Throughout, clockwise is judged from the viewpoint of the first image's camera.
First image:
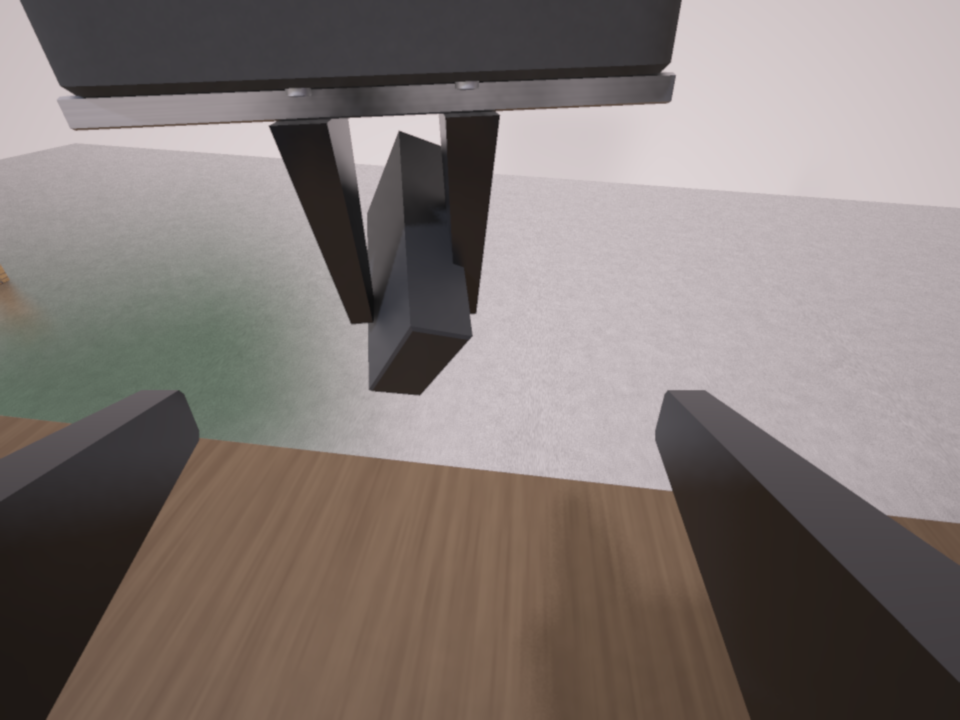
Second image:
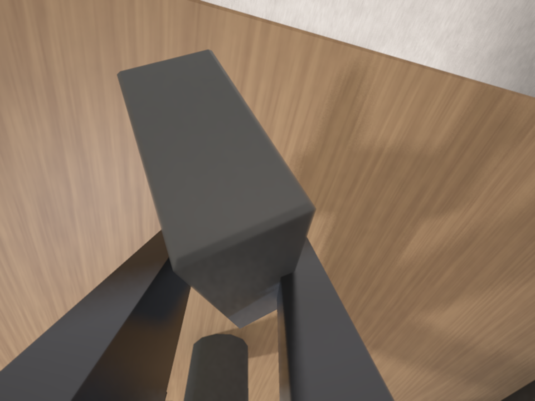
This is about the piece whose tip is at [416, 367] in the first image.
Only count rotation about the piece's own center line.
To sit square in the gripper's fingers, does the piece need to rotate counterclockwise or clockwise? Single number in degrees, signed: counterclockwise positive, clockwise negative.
25.6
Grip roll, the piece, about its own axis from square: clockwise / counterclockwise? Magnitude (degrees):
clockwise, 25.6 deg
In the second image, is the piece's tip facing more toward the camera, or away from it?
away
